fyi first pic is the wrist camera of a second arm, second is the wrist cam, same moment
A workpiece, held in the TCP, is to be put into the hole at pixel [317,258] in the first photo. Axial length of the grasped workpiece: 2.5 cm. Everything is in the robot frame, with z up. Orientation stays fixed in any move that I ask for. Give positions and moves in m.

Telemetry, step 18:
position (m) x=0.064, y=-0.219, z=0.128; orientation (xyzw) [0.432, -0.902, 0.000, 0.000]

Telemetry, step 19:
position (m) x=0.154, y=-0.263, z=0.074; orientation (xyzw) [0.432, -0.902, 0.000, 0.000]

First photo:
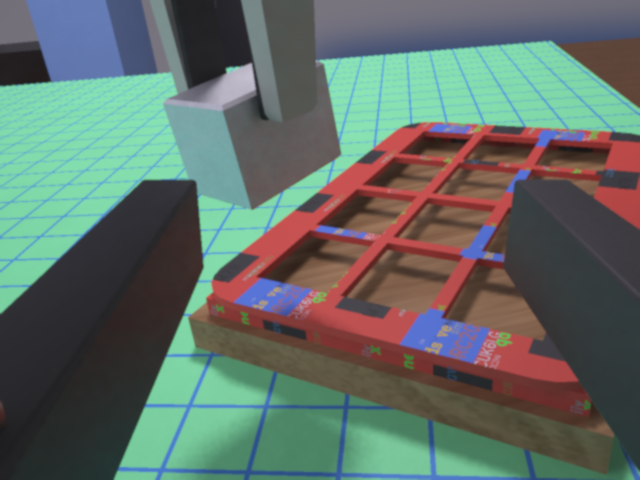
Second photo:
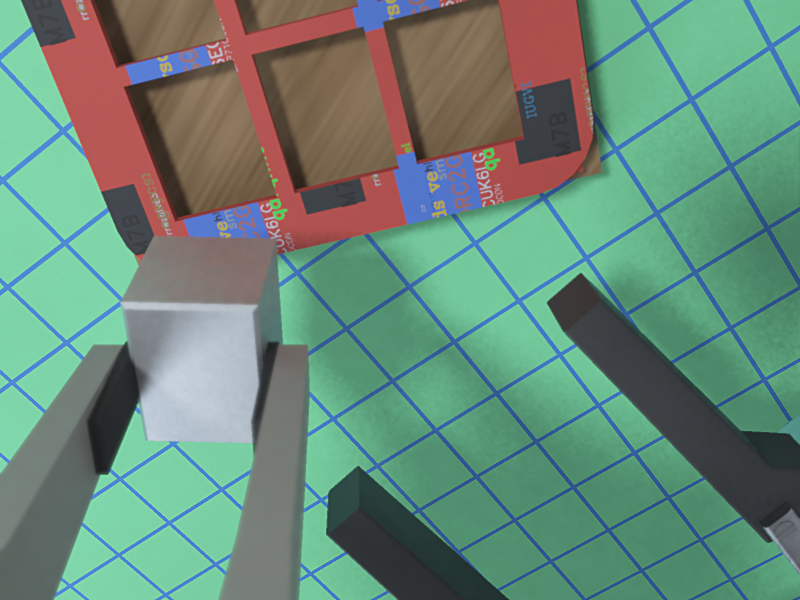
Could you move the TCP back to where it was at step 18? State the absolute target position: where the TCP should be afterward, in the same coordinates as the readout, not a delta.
x=0.064, y=-0.219, z=0.128
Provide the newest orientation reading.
[0.432, -0.902, 0.000, 0.000]
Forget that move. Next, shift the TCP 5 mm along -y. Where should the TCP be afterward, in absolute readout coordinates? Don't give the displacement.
x=0.154, y=-0.268, z=0.074
